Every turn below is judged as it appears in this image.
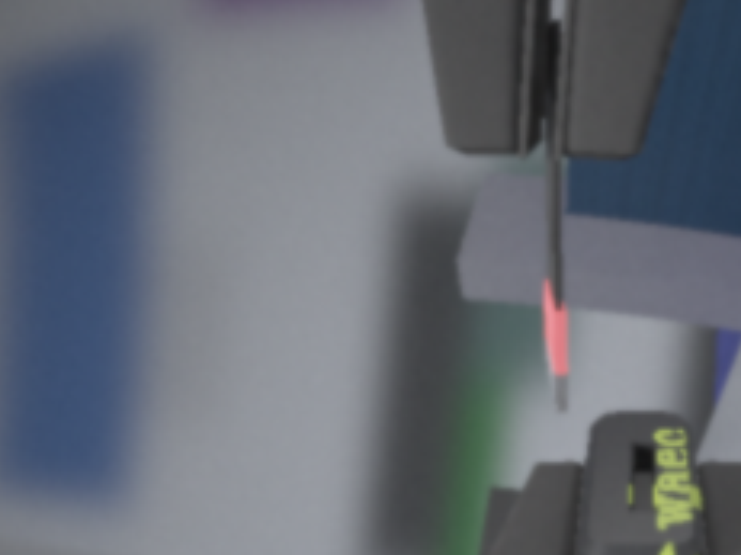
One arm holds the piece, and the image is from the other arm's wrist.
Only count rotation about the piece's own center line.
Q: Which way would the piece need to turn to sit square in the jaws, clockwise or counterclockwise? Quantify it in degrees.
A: 10° clockwise
